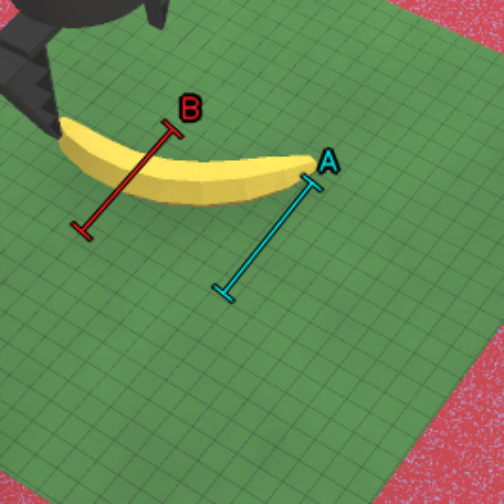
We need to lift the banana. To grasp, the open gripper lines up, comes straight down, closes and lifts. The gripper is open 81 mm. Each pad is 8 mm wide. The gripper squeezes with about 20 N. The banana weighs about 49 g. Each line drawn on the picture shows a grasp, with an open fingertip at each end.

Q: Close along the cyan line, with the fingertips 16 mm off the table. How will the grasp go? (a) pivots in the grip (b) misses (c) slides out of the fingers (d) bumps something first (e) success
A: b
